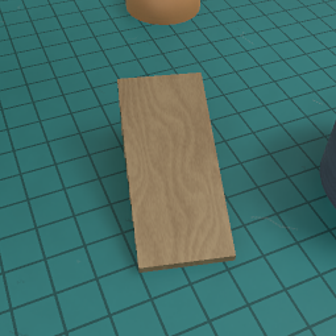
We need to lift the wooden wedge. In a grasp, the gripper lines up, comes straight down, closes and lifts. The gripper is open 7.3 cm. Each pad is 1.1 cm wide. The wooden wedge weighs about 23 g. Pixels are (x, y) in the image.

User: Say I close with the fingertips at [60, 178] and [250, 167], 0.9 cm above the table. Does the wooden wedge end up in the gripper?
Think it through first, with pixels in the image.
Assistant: Way in: clear.
The fingers overlap it by 1.0 cm from their tips.
Width at the pads: 3.3 cm
Once gripped, the pads press on it head-on.
Weight: about 23 g
Center of mass: [168, 154], 0.8 cm horizontally from the middle of where it's gripped
The pads can hold that.
Answer: Yes.
